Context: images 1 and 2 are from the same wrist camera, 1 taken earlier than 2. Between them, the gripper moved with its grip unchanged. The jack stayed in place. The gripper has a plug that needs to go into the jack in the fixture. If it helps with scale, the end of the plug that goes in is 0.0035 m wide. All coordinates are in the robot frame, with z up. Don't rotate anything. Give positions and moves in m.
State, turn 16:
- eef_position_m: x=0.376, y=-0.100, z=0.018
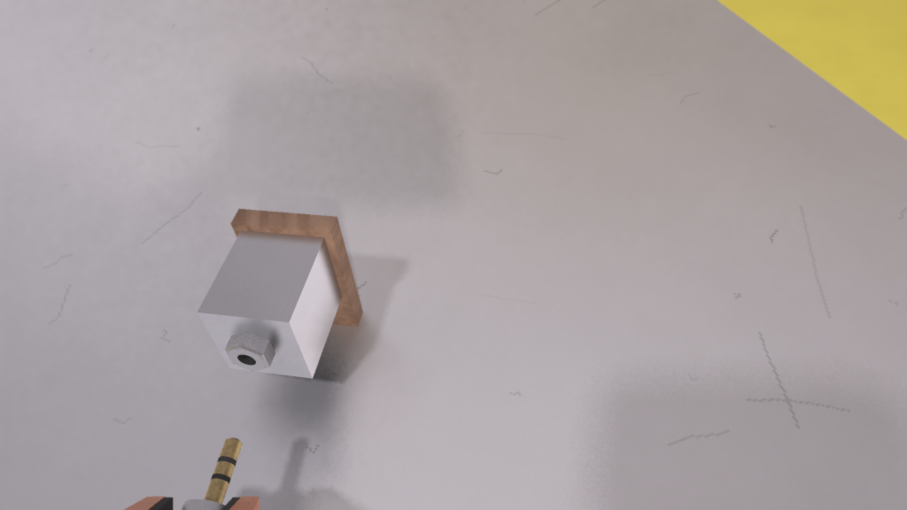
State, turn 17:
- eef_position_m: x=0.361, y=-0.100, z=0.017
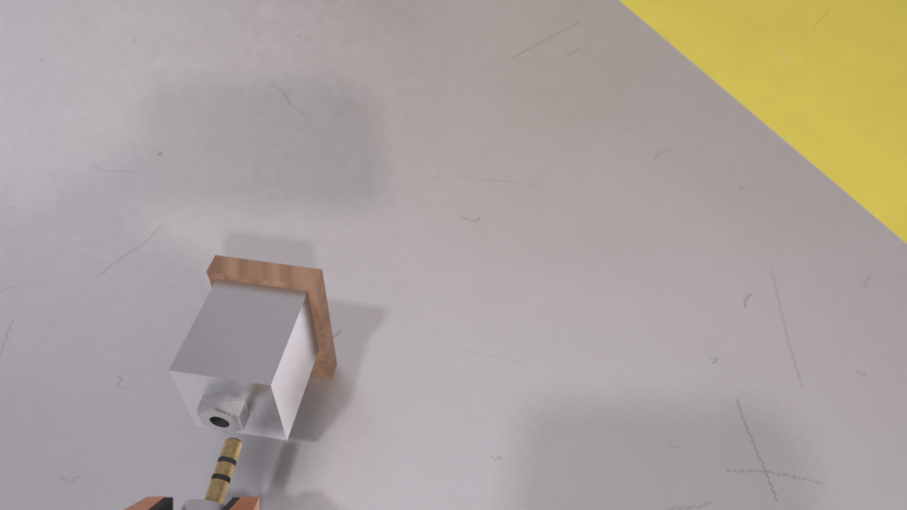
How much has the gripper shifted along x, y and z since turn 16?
x=-0.015, y=0.000, z=-0.001
